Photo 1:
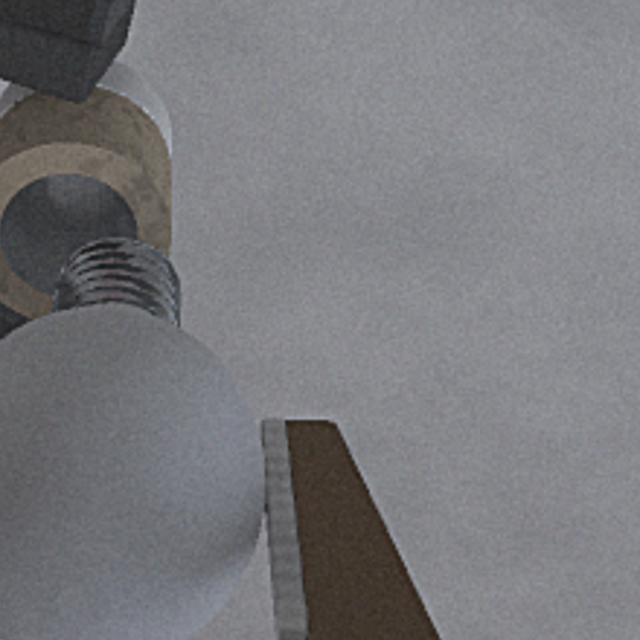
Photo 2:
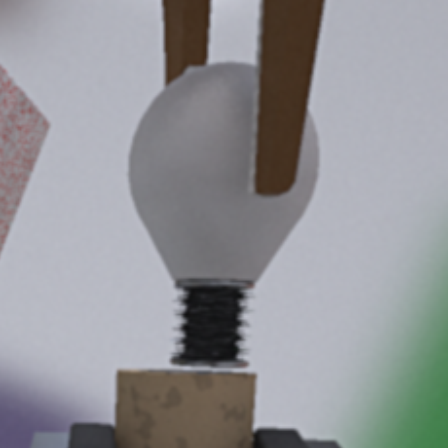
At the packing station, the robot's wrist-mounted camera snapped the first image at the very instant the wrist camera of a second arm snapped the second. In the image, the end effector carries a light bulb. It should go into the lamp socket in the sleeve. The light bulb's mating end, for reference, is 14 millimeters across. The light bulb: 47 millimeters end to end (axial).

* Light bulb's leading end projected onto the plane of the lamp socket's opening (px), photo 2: (208, 371)
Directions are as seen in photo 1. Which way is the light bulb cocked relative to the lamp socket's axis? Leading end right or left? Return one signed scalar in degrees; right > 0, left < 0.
2
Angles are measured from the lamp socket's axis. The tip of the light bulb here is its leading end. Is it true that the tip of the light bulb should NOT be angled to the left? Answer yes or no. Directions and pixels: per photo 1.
no
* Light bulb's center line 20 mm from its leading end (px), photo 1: (106, 399)
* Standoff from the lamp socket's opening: 0.1 cm
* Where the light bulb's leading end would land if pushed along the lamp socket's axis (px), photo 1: (119, 283)
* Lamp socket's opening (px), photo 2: (185, 371)
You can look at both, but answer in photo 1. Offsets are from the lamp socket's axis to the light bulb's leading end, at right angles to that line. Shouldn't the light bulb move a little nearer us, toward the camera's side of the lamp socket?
Yes
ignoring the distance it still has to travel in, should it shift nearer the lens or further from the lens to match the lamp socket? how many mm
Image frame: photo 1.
nearer the lens, 5 mm
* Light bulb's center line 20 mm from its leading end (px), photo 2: (216, 243)
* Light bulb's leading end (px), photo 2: (208, 365)
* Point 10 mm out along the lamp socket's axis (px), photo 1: (62, 285)
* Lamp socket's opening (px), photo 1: (68, 235)
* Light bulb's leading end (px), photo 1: (119, 287)
